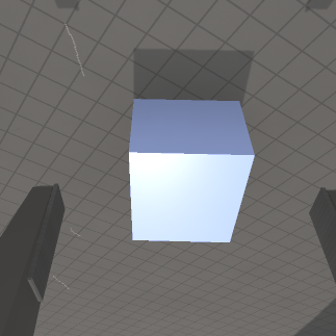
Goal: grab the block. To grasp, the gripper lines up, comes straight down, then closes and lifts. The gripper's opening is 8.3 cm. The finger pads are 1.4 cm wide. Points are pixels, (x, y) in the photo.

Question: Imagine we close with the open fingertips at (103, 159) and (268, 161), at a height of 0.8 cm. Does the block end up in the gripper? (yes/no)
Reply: yes
